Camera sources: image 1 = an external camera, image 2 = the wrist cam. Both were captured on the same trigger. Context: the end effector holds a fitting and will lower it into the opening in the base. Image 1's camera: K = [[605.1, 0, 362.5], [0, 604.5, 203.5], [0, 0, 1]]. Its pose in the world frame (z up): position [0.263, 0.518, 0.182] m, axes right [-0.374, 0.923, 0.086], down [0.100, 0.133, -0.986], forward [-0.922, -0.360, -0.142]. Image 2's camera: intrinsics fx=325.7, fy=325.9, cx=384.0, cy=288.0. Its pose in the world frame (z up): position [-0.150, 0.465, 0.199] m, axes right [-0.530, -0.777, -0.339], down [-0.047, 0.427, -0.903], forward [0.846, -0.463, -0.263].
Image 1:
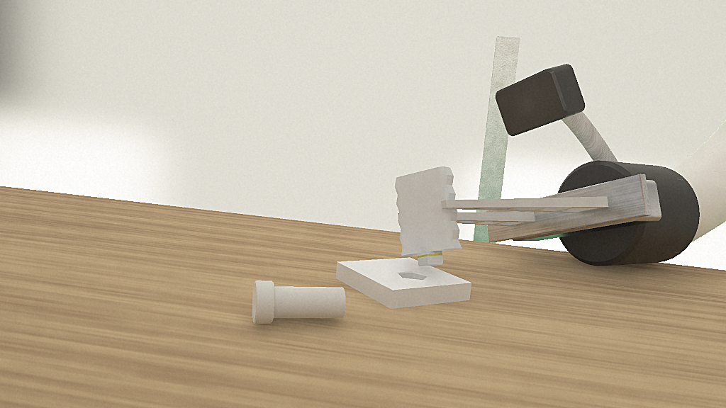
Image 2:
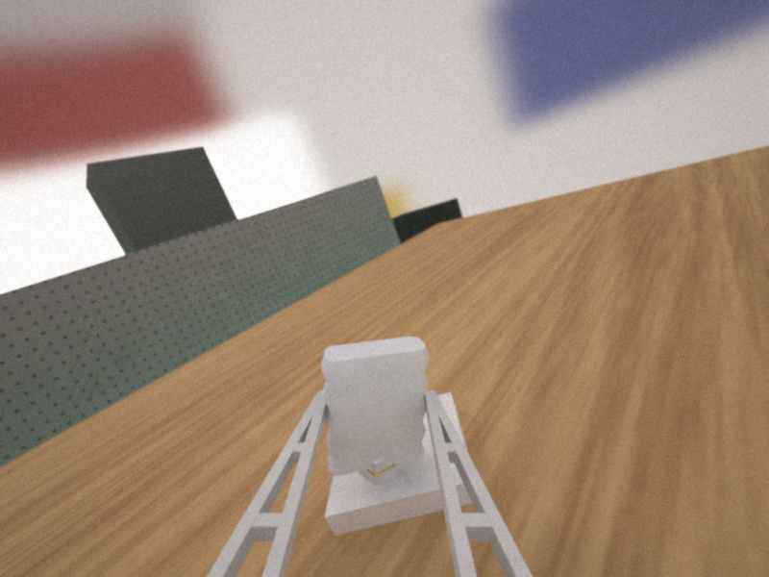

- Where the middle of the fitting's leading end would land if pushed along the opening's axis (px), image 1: (431,273)
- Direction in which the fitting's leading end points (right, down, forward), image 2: [0.00, 0.95, 0.30]
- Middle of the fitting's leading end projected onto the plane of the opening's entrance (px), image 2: (381,478)
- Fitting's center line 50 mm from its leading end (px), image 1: (422,174)
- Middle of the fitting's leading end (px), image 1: (432,265)

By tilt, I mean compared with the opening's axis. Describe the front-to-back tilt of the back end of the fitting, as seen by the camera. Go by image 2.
Leaning toward the camera

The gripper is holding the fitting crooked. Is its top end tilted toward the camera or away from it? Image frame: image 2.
toward
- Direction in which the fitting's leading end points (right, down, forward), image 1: [0.08, 0.98, -0.16]
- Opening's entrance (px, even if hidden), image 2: (380,452)
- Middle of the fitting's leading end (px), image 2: (377,469)
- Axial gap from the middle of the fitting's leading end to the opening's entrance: 4.6 mm
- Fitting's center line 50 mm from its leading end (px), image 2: (376,350)
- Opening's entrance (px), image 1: (412,275)
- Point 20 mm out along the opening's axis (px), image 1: (416,238)
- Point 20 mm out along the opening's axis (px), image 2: (363,414)

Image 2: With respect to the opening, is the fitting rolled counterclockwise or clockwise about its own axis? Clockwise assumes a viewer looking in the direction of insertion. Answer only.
Counterclockwise

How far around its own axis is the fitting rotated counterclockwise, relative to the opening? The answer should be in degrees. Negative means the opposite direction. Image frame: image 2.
17

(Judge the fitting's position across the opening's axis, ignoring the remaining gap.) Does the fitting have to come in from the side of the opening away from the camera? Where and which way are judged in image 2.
No

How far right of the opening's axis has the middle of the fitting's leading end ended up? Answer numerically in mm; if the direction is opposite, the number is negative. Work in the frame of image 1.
9.7

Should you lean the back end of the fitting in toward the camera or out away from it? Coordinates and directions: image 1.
toward

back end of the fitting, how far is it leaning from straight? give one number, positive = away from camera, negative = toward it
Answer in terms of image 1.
+16°
